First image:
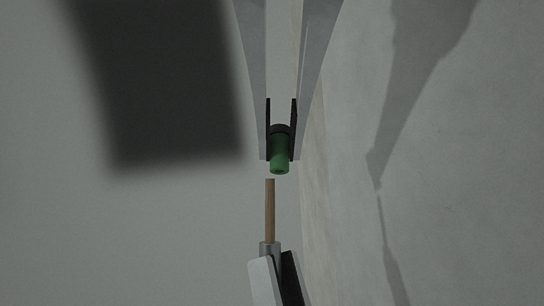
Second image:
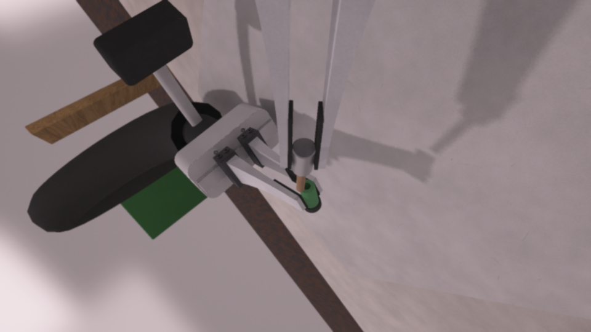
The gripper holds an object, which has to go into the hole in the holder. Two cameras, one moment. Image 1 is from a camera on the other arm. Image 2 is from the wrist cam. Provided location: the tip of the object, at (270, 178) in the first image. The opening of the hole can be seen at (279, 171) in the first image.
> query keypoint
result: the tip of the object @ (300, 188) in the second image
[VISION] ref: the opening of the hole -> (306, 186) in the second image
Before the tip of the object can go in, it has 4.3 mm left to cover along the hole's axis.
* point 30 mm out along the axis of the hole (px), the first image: (279, 226)
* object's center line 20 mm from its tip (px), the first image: (270, 215)
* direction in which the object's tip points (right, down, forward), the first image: [0.00, -0.98, 0.17]
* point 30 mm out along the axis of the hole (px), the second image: (298, 160)
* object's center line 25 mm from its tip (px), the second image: (301, 173)
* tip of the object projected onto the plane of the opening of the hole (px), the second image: (301, 191)
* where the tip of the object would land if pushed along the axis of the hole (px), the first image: (270, 171)
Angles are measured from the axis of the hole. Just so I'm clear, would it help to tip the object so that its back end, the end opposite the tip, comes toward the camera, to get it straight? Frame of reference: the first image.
Yes
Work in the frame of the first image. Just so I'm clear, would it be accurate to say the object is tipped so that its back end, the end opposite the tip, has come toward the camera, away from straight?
No
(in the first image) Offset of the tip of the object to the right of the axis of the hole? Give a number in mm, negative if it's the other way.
-5.2
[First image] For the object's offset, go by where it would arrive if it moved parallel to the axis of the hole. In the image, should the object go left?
No
